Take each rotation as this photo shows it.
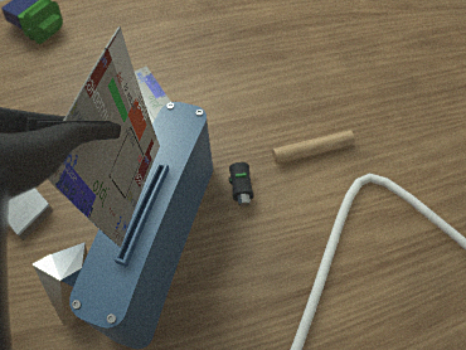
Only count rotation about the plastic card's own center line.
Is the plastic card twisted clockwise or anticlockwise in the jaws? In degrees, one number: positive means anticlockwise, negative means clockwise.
0
